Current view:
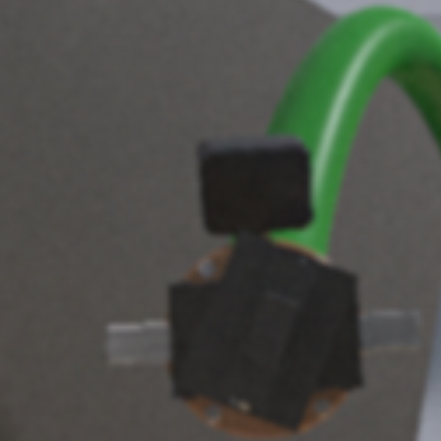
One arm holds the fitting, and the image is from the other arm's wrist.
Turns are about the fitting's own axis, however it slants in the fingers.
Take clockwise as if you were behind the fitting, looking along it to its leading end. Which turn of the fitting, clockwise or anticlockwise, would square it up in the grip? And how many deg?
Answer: clockwise, 24°
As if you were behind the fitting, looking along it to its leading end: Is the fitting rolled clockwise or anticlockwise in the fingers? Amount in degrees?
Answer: anticlockwise, 24°
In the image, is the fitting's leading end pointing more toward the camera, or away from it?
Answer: toward
